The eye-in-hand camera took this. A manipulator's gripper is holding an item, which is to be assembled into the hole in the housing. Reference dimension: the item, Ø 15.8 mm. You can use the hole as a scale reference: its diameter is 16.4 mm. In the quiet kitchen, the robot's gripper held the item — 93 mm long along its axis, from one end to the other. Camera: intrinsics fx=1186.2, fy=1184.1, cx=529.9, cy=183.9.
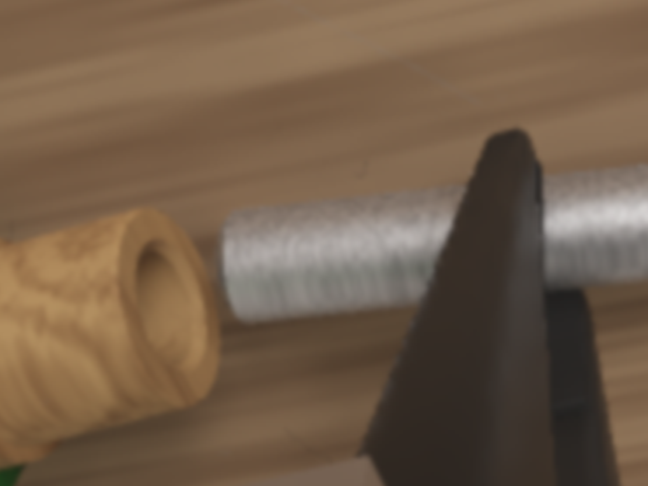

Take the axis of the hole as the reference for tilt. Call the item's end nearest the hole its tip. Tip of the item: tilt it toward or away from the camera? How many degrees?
Away, 5°
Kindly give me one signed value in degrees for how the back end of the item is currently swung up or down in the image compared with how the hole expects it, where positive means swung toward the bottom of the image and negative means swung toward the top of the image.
+9°
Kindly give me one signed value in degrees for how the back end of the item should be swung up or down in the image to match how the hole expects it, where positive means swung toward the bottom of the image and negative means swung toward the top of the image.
-9°
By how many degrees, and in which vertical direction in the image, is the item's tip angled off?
9° up
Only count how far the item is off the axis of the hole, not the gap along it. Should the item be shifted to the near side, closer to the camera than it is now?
Yes
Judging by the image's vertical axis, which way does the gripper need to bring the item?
Down
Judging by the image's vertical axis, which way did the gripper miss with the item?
Up
